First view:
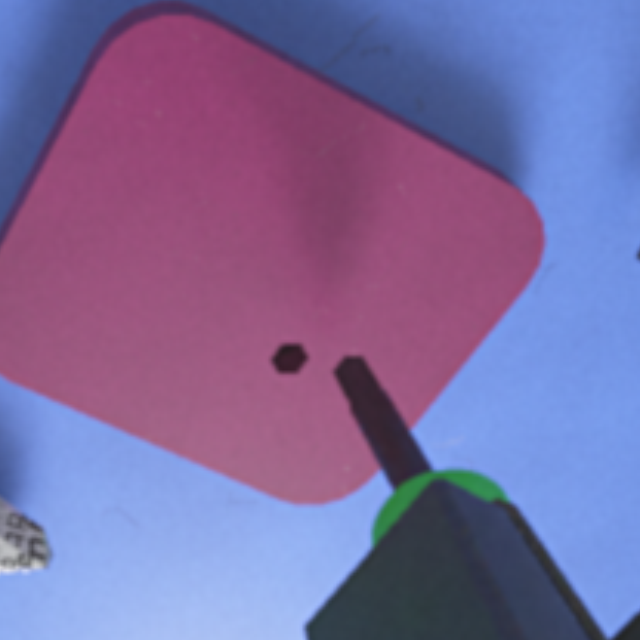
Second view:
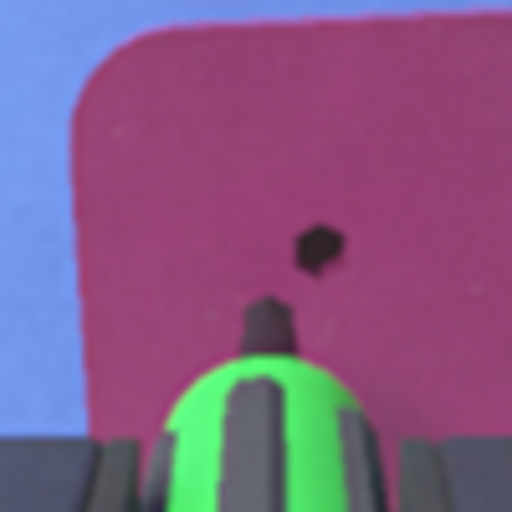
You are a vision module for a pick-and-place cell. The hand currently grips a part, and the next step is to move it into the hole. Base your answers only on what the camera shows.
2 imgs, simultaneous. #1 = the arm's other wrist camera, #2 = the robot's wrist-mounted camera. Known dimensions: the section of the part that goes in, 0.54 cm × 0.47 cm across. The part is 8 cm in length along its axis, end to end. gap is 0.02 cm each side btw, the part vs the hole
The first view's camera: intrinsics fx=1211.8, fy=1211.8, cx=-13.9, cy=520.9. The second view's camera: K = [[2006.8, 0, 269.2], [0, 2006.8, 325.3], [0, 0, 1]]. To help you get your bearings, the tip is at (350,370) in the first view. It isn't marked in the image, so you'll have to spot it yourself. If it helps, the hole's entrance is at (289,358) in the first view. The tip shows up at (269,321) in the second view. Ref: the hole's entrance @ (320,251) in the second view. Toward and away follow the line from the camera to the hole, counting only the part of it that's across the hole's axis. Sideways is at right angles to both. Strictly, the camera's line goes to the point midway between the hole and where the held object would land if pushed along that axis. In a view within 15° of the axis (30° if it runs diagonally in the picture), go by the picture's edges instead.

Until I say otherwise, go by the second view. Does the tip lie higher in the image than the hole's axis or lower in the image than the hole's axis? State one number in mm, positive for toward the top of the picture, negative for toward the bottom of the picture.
-5.2
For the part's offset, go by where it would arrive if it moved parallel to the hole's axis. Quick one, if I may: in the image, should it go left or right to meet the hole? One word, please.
right
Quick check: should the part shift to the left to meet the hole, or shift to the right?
It should shift to the right.
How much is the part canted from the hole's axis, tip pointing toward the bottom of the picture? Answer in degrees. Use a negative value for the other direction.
-2
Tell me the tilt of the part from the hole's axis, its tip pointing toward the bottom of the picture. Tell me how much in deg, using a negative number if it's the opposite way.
-2
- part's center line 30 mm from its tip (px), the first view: (413,480)
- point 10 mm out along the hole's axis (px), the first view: (303,392)
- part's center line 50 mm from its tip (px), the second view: (269,505)
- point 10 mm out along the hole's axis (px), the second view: (322,270)
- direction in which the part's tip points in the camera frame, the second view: [0.00, -0.25, 0.97]
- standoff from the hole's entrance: 7.6 mm
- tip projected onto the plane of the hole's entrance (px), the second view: (269,304)
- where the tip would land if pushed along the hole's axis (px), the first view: (338,345)
